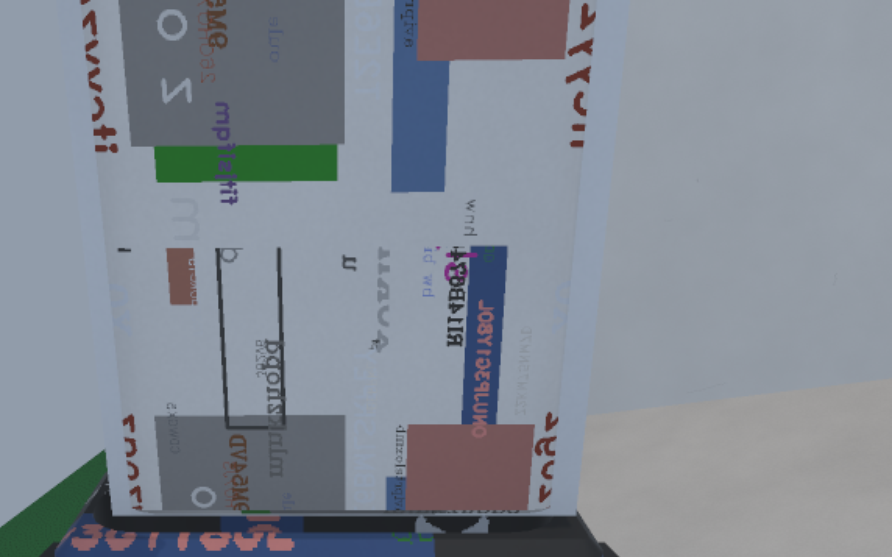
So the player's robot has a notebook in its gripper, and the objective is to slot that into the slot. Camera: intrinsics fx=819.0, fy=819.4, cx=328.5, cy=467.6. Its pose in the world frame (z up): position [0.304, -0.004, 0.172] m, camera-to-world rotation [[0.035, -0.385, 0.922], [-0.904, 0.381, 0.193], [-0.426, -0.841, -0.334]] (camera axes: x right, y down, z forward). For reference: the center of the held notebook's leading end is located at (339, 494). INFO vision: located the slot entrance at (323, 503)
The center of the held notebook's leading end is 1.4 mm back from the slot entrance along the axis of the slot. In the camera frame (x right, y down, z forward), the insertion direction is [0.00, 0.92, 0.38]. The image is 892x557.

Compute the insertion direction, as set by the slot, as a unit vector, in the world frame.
[0.00, 0.43, -0.90]

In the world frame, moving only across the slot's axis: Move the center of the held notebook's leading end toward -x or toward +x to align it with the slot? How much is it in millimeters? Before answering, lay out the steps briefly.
Move to the right ≈ -2.7 mm, along [0.03, -0.90, -0.43]
Move further from the camera ≈ -0.6 mm, along [1.00, 0.03, 0.01]
x: -2.7 × 0.03 + -0.6 × 1.0 = -0.7 mm
Answer: -x, 0.7 mm

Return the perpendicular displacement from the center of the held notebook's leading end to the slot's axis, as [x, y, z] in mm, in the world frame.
[-0.7, 2.5, 1.2]

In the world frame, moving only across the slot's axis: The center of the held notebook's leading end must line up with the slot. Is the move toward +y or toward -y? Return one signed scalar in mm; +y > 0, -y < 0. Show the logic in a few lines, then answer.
Move to the right ≈ -2.7 mm, along [0.03, -0.90, -0.43]
Move further from the camera ≈ -0.6 mm, along [1.00, 0.03, 0.01]
y: -2.7 × -0.9 + -0.6 × 0.03 = 2.4 mm
Answer: 2.4

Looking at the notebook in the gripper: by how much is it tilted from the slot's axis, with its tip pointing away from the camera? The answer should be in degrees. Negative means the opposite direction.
-2

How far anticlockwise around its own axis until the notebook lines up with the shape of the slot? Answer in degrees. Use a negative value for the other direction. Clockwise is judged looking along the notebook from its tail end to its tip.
1

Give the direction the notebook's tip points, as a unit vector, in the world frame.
[-0.04, 0.42, -0.91]

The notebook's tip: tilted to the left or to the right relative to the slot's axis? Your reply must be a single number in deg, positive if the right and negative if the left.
0

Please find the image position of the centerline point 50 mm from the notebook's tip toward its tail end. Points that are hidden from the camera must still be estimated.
(338, 170)

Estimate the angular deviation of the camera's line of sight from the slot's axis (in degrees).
65°

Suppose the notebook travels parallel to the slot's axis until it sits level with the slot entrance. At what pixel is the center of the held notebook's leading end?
(339, 502)

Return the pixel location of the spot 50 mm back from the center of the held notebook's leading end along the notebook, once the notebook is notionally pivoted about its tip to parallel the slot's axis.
(341, 171)
